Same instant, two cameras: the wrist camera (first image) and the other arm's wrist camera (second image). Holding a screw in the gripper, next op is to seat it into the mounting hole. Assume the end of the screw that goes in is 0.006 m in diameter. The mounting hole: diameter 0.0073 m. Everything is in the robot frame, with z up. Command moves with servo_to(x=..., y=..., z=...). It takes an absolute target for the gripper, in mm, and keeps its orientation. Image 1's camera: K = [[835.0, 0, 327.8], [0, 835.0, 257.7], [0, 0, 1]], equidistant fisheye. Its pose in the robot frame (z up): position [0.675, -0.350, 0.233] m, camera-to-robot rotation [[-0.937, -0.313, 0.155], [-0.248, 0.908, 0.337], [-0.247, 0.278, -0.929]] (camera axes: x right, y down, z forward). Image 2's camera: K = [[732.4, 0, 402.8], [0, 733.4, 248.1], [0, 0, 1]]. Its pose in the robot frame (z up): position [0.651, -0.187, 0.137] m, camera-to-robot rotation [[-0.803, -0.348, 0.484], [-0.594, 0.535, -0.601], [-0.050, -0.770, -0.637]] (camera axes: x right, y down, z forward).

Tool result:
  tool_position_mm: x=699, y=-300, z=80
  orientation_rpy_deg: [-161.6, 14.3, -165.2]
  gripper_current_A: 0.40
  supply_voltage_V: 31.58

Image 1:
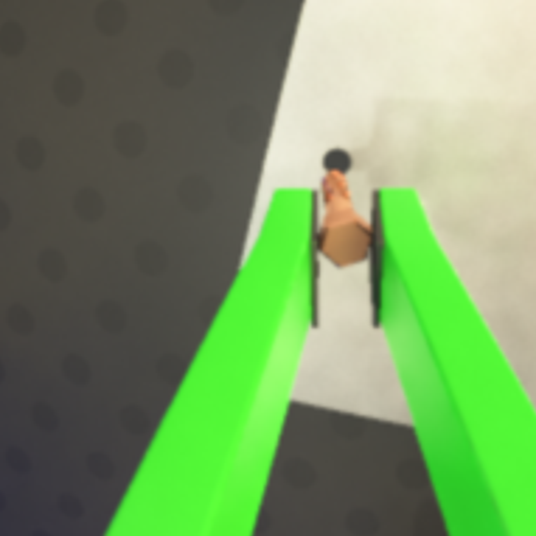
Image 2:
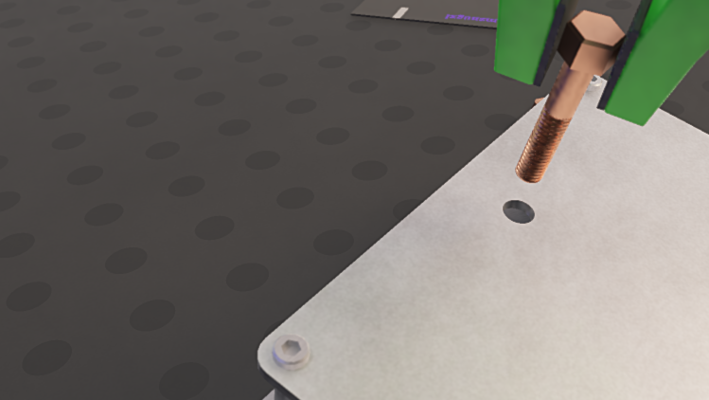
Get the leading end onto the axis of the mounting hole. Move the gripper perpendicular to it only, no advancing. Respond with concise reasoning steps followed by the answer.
Now at x=699, y=-300, z=80
Move by x=0, y=-2, z=0
x: 699 + 0 = 699
y: -300 - 2 = -302
z: 80 + 0 = 80
Answer: servo_to(x=699, y=-302, z=80)
